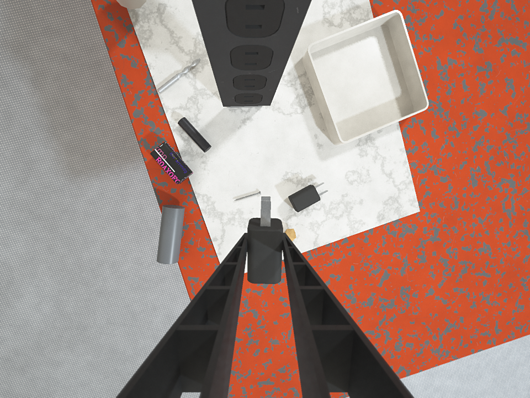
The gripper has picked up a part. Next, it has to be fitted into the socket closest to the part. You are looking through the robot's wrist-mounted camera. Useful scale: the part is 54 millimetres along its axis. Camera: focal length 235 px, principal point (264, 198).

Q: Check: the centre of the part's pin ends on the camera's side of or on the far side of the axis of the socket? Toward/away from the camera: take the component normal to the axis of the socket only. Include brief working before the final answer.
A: Leading end at (265, 198), socket at (251, 59)
Gap along the axis ≈ 83.0 mm
Pushed straight in, it lands at (259, 61)
Its miss has a component of 2.7 px away from the camera
Scale that way ≈ 0.81 px/mm
Offset = 2.7 / 0.81 = 3.3 mm
Final answer: far side

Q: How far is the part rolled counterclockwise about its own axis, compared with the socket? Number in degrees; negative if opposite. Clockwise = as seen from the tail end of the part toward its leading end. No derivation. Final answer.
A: 5

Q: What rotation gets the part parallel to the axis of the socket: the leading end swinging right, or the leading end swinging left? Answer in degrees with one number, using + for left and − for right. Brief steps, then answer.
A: Leading end at (265, 198)
50 mm back along its center line: (264, 269)
If it were straight, that would be at (269, 273)
The difference has a component of 4.7 px left
At about 1.48 px/mm, that's 4.7 / 1.48 = 3.2 mm
Its tail end leans asin(3.2 / 50) = 4° that way, so its leading end points right
Final answer: 4

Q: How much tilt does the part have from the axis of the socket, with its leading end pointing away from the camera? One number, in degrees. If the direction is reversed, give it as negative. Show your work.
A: Leading end at (265, 198)
50 mm back along its center line: (264, 269)
If it were straight, that would be at (269, 273)
The difference has a component of 3.9 px away from the camera
At about 0.61 px/mm, that's 3.9 / 0.61 = 6.4 mm
Its tail end leans asin(6.4 / 50) = 7° that way, so its leading end points towards the camera
Final answer: -7
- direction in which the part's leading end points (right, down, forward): [0.02, -0.97, -0.23]
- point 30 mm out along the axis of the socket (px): (253, 111)
